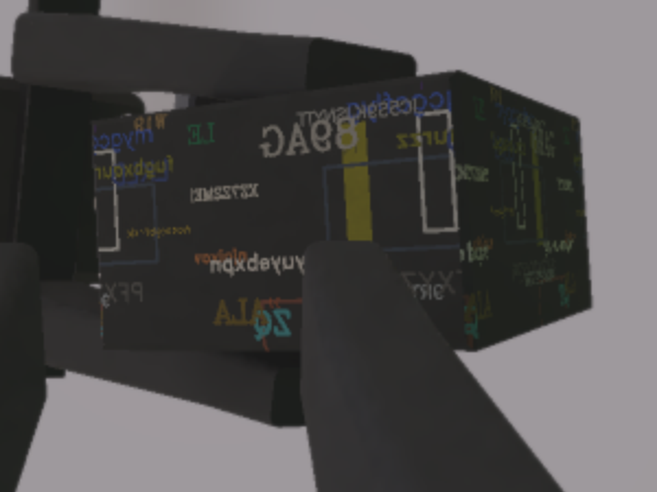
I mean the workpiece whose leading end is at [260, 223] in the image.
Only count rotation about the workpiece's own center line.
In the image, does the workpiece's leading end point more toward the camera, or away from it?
toward

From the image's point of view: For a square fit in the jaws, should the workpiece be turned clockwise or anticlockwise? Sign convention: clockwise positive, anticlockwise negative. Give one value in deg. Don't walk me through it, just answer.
10
